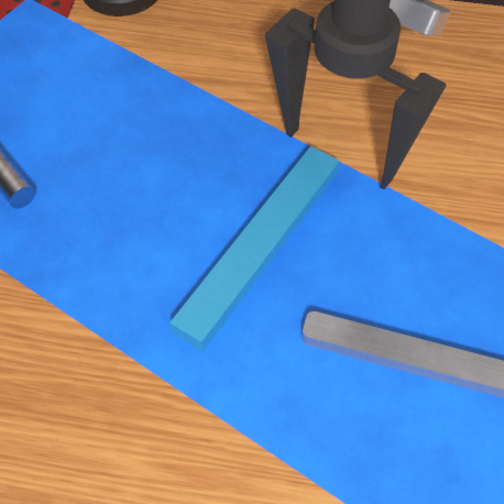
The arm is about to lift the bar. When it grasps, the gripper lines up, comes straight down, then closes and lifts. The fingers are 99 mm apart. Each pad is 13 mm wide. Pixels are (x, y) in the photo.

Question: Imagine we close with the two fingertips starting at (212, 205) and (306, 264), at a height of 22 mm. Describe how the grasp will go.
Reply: The fingers miss it, and close on air.
